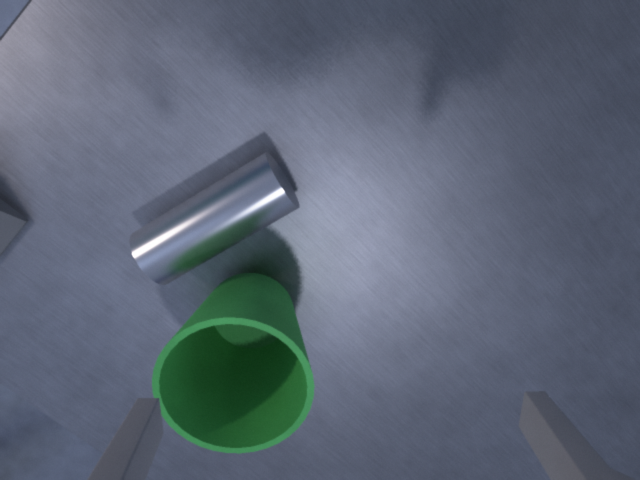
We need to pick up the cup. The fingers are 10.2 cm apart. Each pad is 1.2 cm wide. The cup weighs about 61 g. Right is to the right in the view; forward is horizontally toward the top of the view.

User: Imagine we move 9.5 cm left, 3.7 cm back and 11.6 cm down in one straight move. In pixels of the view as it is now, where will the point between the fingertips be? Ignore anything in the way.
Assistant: (147, 327)

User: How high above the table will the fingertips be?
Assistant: 5.4 cm

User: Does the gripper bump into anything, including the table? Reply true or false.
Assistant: true
